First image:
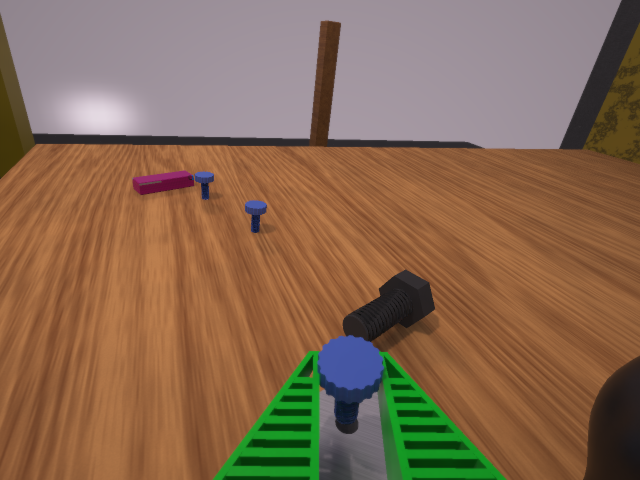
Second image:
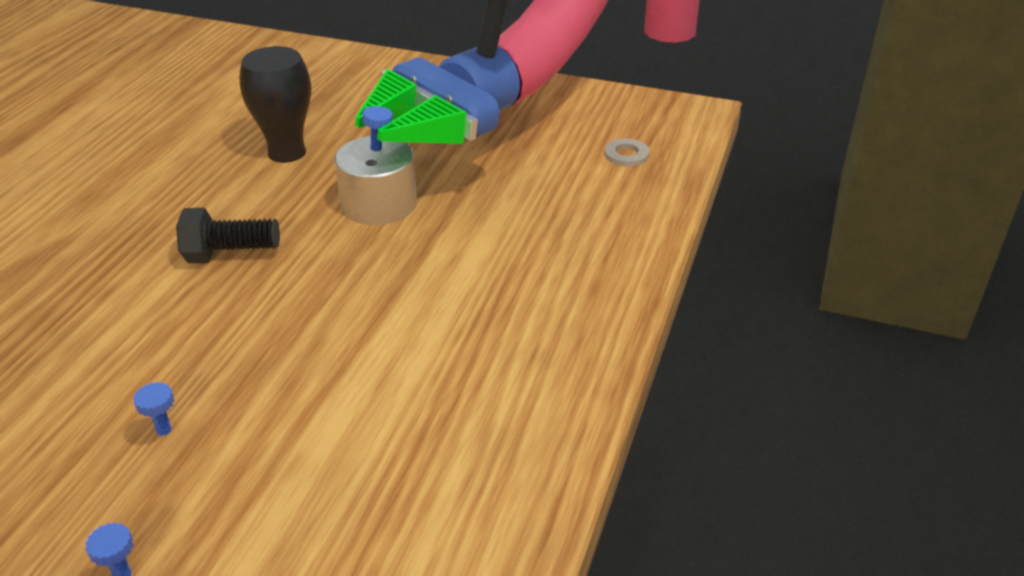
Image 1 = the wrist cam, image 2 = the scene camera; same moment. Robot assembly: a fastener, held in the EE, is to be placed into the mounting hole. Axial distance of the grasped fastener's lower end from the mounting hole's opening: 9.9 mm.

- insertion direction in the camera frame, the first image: [-0.11, 0.88, 0.47]
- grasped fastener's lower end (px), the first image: [345, 413]

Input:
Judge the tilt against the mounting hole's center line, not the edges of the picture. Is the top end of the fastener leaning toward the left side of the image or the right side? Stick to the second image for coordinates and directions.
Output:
Right side

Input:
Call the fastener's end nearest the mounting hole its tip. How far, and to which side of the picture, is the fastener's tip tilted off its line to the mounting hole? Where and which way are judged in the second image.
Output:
7° to the left
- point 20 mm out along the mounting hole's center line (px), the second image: [368, 136]
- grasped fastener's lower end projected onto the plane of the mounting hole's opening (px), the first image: [341, 432]

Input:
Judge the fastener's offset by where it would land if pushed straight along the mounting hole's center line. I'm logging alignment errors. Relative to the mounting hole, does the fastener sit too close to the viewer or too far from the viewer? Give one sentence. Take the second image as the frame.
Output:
It sits too far from the viewer.

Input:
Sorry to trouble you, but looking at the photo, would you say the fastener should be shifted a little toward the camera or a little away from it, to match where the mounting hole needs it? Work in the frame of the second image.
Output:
toward
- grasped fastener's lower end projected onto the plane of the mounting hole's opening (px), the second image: [377, 161]
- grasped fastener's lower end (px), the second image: [376, 148]
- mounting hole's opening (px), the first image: [346, 422]
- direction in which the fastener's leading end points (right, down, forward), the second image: [-0.12, 0.77, 0.62]
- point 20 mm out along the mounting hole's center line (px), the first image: [355, 383]
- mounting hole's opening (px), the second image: [371, 162]

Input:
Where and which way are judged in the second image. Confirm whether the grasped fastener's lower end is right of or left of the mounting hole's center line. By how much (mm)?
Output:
right, 4.1 mm

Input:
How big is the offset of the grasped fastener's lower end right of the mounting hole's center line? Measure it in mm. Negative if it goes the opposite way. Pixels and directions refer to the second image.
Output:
4.1
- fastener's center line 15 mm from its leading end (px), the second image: [376, 129]
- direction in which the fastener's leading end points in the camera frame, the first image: [-0.01, 0.84, 0.54]

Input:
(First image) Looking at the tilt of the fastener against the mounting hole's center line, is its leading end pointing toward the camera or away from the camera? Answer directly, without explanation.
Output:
away

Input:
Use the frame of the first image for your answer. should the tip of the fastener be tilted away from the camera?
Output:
no
